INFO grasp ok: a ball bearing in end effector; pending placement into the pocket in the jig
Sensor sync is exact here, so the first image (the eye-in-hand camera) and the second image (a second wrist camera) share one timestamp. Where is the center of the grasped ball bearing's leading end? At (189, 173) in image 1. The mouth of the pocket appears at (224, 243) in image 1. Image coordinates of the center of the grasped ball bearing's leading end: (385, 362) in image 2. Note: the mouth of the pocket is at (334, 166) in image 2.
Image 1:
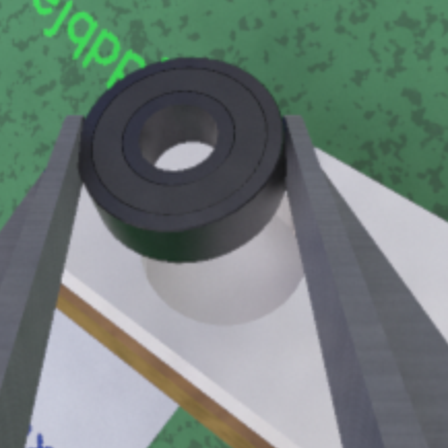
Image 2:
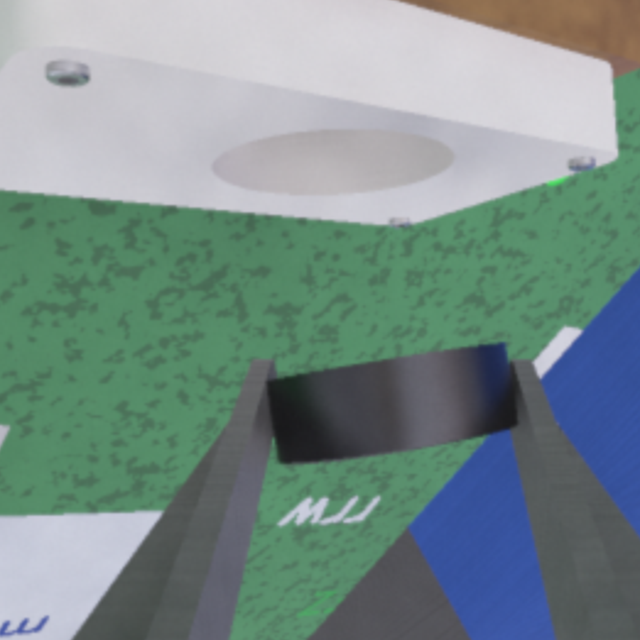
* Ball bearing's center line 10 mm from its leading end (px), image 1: (180, 143)
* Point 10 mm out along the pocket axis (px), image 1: (223, 222)
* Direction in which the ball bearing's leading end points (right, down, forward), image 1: [0.16, 0.58, 0.80]
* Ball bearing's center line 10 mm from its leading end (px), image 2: (396, 429)
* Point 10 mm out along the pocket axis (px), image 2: (338, 232)
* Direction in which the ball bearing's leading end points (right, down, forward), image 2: [-0.16, -0.99, 0.03]
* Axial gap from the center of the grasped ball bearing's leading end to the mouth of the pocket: 0.030 m
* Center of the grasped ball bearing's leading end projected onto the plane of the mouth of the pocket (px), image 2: (373, 164)
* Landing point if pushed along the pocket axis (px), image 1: (196, 243)
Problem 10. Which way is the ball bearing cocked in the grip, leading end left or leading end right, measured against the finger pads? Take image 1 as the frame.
Right
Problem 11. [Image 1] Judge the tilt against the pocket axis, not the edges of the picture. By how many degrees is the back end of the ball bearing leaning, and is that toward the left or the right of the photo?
5.6°, toward the left.
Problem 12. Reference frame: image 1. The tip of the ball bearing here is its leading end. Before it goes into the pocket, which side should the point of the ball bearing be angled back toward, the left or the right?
It should be angled back toward the left.
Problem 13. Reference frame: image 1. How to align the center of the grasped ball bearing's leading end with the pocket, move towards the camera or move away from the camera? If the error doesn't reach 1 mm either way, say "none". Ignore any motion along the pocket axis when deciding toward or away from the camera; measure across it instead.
none
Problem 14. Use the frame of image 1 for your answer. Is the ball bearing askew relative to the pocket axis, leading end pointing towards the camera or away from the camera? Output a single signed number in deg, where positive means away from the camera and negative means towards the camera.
-1.5
